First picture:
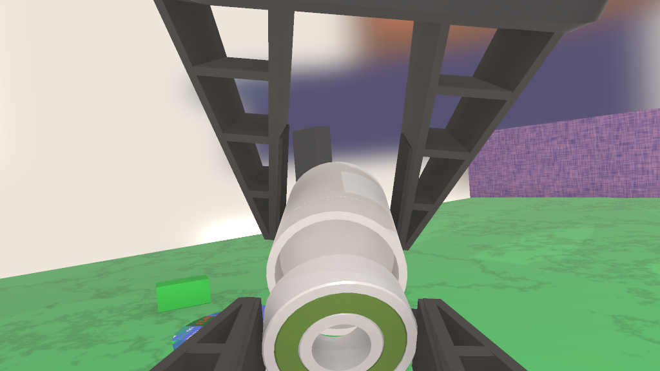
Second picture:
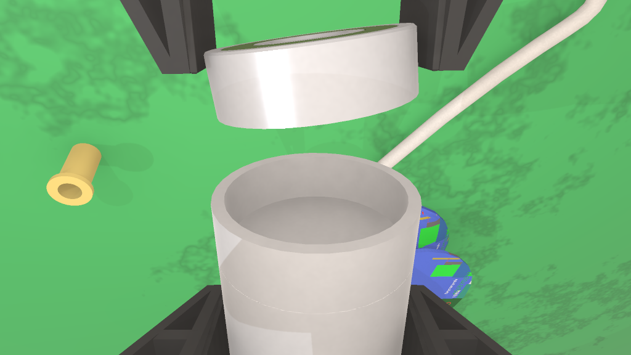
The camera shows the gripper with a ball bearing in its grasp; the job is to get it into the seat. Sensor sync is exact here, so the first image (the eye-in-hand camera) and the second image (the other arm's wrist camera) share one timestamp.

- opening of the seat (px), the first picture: (336, 276)
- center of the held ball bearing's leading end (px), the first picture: (336, 315)
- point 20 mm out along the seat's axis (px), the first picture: (335, 334)
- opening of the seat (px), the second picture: (316, 191)
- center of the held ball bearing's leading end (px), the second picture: (316, 100)
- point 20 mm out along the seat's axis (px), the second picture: (317, 60)
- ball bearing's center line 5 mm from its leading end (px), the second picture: (312, 64)
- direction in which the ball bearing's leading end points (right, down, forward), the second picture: [0.13, 0.92, 0.37]
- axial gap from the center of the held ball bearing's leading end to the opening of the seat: 14.5 mm
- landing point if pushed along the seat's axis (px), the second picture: (316, 191)
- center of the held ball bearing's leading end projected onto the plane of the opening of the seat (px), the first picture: (336, 276)

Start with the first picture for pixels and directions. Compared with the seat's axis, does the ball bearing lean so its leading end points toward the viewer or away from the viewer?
toward

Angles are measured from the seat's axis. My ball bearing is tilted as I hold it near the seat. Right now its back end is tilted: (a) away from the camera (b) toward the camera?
a

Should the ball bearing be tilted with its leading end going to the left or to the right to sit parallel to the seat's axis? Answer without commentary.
right

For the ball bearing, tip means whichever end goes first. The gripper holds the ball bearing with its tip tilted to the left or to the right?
The tip is tilted to the left.

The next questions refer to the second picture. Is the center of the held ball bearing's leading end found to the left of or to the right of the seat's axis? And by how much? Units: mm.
0.0 mm
